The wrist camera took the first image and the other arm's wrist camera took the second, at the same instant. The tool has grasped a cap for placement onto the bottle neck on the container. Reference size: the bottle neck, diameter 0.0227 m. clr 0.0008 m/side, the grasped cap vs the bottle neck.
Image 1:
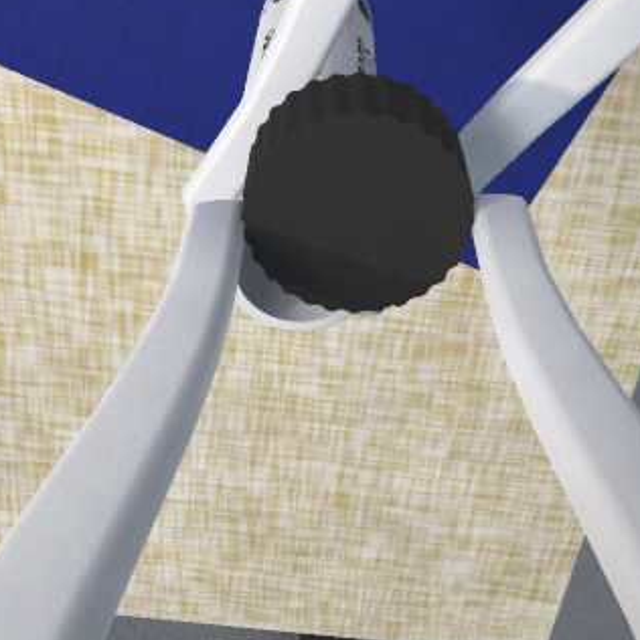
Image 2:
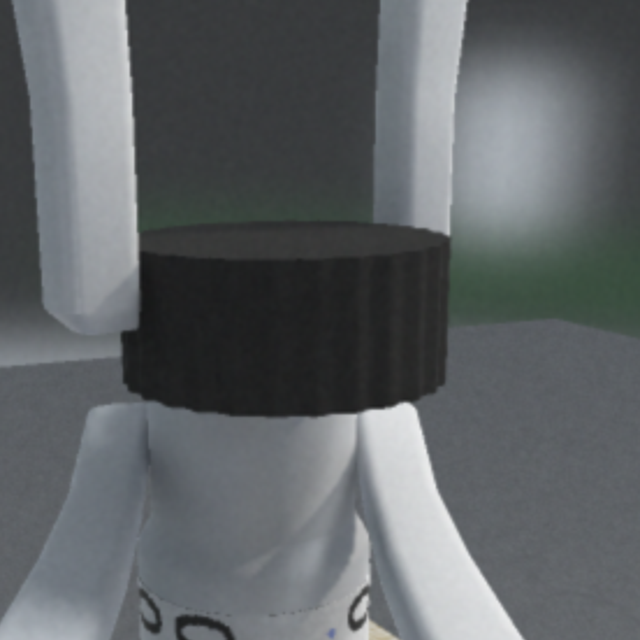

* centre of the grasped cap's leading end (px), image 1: (356, 172)
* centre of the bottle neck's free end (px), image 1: (298, 270)
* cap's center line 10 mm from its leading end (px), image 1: (357, 209)
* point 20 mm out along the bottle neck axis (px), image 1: (292, 356)
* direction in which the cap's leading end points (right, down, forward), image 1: [-0.02, -0.52, 0.85]
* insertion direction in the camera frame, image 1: [-0.01, -0.52, 0.85]
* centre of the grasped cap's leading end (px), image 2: (284, 375)
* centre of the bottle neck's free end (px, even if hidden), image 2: (251, 344)
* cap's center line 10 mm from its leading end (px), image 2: (283, 264)
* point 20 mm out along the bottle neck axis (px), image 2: (249, 149)
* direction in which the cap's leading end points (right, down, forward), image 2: [0.01, 0.96, 0.29]
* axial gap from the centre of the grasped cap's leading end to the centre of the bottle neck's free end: 0.9 mm
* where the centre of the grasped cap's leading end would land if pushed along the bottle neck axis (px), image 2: (284, 384)
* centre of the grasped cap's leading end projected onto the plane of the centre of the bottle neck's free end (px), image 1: (356, 169)
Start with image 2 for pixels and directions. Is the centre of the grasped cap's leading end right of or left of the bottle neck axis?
right
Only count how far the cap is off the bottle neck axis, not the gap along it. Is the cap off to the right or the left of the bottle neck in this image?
The right
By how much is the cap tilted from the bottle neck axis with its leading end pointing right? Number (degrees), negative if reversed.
0
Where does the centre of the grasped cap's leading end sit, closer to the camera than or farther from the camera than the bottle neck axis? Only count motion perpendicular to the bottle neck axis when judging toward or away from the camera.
closer
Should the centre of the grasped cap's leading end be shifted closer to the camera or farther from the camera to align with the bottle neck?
farther
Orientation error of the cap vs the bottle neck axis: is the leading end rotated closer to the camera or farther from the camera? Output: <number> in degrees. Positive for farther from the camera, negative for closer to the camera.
0
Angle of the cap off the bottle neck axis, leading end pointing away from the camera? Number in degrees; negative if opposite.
0
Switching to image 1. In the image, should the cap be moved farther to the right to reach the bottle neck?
No
